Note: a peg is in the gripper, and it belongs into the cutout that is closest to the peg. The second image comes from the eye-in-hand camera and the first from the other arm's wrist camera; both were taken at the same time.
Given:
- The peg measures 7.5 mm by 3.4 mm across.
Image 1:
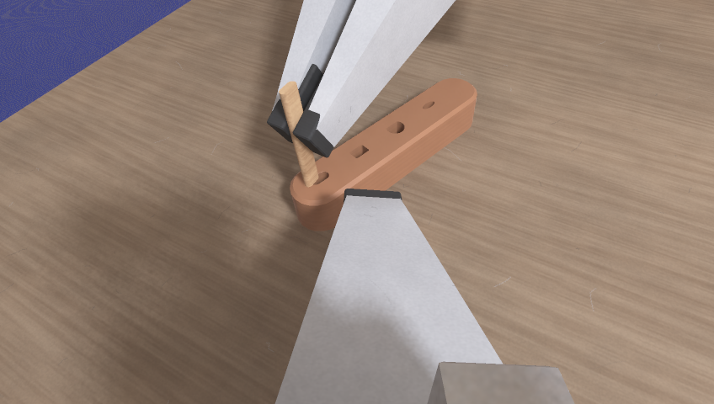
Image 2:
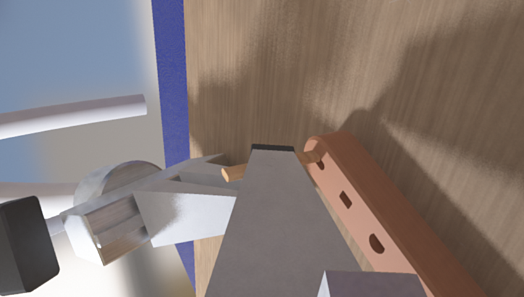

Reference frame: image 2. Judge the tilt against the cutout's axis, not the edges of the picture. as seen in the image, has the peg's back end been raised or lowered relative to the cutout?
it's been raised.
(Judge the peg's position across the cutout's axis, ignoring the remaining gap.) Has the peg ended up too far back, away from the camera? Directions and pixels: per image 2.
Yes
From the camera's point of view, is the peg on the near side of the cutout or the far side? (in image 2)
The far side.
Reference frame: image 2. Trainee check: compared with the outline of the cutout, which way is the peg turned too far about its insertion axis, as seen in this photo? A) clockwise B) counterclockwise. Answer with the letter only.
B
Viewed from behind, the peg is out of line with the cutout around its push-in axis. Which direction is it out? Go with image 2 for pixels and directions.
Counterclockwise
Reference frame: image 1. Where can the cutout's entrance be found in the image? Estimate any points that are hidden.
[319, 177]
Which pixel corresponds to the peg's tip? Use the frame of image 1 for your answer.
[311, 180]
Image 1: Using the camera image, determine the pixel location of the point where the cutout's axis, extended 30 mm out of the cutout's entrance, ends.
[308, 120]
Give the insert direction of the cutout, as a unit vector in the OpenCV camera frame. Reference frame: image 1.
[0.06, 0.63, 0.77]
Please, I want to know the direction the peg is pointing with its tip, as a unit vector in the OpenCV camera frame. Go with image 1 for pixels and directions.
[0.09, 0.62, 0.78]
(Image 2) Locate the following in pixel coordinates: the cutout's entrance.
[319, 162]
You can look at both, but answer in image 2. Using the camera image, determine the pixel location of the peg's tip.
[315, 155]
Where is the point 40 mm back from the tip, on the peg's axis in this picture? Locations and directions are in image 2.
[237, 172]
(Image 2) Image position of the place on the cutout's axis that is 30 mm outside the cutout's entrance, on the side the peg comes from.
[263, 176]
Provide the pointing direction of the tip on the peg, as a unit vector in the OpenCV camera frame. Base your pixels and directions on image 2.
[0.88, -0.16, 0.44]
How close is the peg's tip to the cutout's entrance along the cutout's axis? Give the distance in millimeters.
0.3 mm
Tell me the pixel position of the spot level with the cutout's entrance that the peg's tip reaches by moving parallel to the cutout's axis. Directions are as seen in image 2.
[316, 155]
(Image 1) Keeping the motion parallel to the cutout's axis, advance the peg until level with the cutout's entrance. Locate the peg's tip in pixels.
[311, 181]
